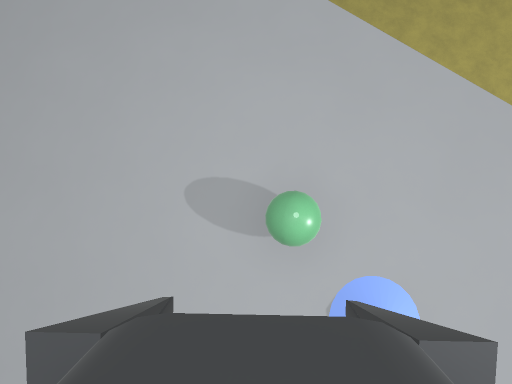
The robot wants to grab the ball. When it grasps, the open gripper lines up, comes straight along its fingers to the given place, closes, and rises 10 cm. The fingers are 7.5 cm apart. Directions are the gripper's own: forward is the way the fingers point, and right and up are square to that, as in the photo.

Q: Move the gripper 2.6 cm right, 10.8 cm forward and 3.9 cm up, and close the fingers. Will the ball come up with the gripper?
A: No

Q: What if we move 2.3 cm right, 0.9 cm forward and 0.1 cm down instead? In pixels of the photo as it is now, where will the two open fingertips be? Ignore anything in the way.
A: (228, 299) and (390, 302)

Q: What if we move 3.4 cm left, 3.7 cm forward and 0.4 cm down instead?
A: (130, 282) and (265, 285)

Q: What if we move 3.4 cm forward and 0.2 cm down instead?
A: (190, 280) and (328, 283)
